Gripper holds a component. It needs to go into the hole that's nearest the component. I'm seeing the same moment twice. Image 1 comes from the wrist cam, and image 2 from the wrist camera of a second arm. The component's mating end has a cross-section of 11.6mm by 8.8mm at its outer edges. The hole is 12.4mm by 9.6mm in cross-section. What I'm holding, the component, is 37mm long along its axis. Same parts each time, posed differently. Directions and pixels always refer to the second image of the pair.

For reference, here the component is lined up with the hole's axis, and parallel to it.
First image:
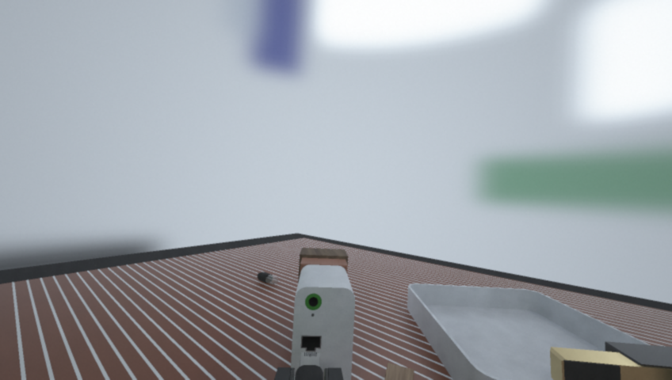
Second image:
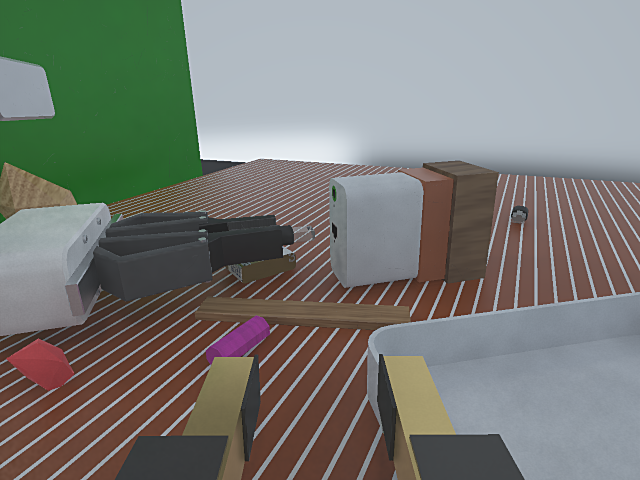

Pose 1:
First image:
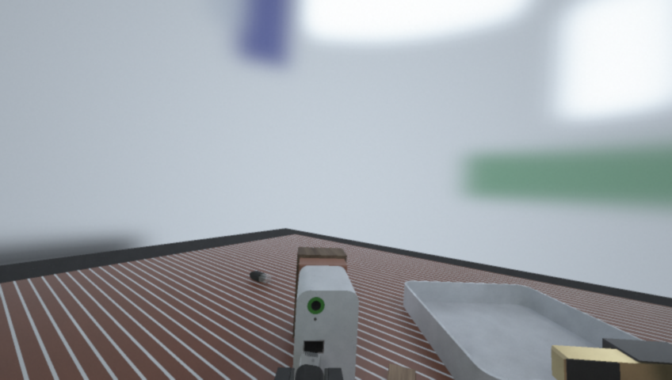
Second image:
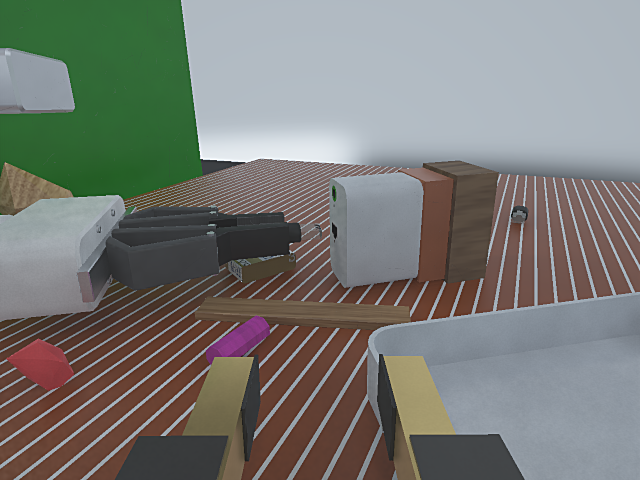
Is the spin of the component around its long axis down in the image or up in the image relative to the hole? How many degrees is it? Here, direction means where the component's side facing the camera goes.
Down, 8°

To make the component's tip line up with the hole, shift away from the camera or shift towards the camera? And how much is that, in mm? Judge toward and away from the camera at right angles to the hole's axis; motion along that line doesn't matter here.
Towards, 2.2 mm

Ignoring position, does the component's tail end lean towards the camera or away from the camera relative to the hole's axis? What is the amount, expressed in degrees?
Away, 2°

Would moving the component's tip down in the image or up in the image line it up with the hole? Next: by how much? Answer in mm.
Down, 0.6 mm

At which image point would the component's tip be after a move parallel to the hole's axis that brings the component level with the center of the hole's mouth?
(333, 229)

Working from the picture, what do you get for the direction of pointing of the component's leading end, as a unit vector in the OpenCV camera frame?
[0.98, -0.08, 0.19]
